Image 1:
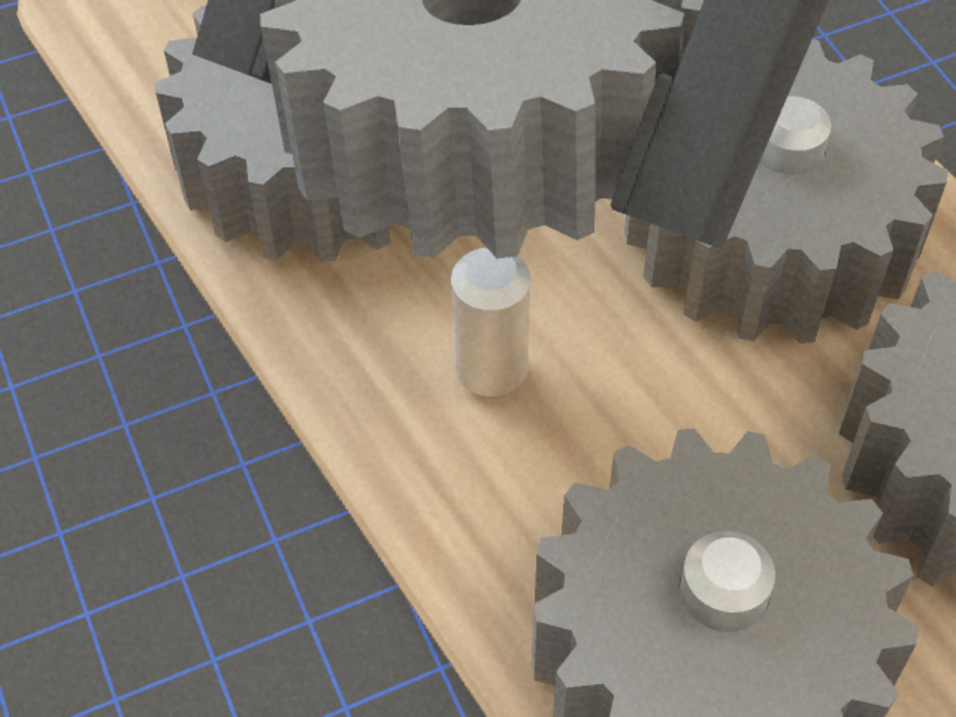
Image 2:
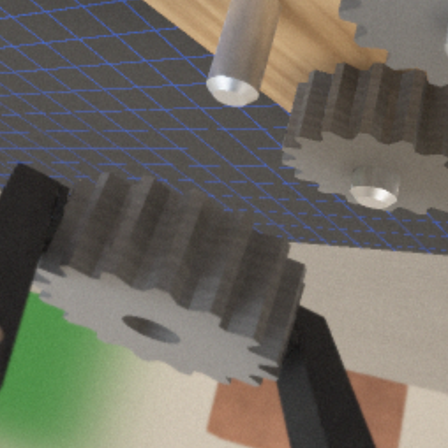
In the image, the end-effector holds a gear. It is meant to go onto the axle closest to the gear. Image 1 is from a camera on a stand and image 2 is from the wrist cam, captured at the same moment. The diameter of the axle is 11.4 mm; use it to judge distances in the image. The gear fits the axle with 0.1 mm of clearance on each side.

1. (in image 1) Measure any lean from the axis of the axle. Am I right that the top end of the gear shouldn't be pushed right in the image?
No

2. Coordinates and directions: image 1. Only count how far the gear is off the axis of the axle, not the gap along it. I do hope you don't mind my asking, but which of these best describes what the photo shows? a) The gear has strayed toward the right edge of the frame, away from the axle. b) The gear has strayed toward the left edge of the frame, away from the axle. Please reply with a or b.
b

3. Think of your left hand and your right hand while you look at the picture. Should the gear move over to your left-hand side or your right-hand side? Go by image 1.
It should move over to the right-hand side.

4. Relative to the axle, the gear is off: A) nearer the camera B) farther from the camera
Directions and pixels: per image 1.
A

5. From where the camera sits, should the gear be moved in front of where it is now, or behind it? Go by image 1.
behind

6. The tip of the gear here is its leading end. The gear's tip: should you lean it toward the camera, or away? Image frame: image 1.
away

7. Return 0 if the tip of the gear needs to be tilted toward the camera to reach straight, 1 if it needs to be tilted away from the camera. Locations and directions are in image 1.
1

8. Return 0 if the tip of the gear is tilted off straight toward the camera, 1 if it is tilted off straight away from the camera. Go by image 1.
0
